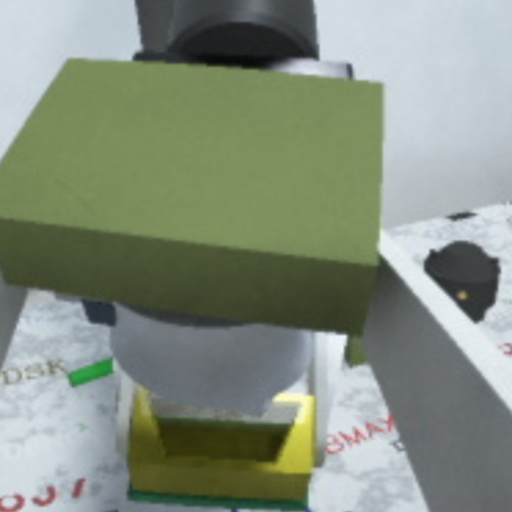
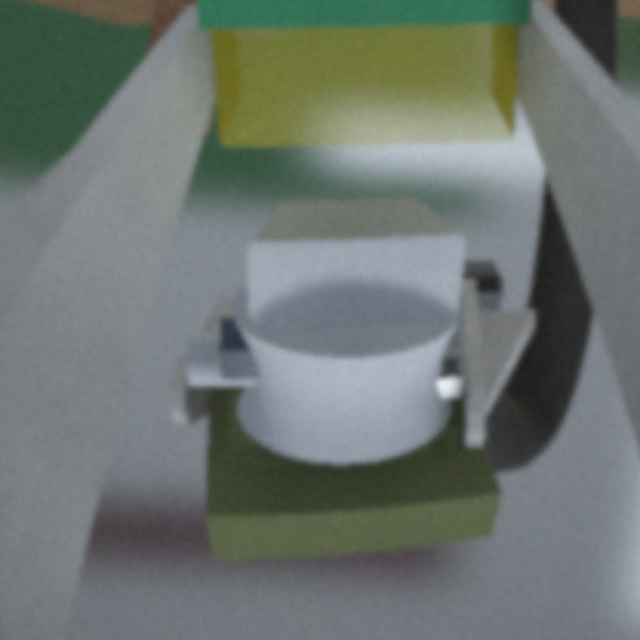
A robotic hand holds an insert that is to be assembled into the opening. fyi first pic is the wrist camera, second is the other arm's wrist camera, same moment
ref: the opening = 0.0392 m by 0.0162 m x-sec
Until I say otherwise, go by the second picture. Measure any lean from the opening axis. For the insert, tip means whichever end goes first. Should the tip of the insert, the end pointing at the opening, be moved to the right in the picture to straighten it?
No

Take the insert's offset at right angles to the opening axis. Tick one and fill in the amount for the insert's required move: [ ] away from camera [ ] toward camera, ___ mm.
Away from camera, 3.0 mm

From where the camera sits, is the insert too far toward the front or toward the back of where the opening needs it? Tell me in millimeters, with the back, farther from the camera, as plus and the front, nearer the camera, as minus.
-3.0 mm

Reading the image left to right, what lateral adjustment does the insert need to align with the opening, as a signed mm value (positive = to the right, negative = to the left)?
+2.7 mm
